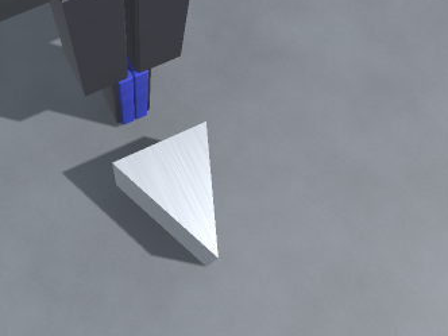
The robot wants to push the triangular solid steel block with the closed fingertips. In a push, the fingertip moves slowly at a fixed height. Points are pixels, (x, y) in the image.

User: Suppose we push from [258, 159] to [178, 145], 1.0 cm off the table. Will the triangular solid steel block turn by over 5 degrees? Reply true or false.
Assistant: true
